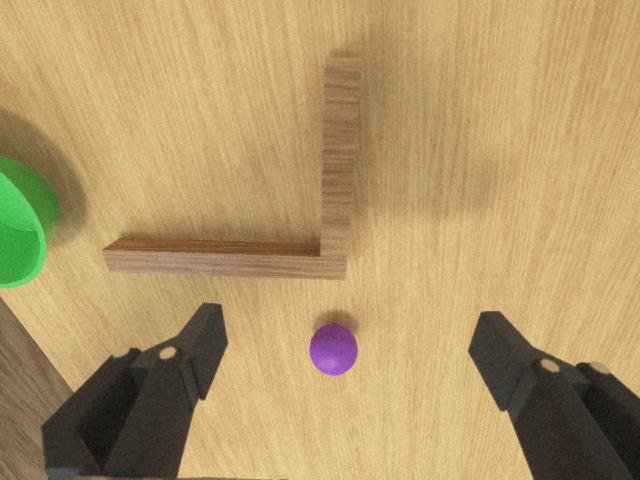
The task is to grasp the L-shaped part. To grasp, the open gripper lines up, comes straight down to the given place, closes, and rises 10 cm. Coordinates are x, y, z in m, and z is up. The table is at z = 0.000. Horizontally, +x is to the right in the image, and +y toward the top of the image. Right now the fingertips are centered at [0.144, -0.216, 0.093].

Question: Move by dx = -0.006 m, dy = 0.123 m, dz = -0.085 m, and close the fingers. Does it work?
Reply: No.

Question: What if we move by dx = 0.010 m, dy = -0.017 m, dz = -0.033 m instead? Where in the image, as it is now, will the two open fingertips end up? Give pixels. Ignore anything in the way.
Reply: [267, 305] and [458, 310]

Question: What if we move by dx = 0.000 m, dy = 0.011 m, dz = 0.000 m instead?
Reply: [221, 303] and [479, 310]

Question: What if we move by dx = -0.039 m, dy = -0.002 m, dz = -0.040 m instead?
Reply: [179, 274] and [367, 279]

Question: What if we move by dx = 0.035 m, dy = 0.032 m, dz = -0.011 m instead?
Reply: [307, 247] and [568, 253]

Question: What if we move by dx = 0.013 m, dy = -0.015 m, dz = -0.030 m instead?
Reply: [271, 305] and [466, 311]

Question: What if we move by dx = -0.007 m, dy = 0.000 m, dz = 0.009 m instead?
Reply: [201, 340] and [466, 348]

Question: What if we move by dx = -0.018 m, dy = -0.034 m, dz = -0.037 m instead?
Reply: [224, 322] and [400, 328]
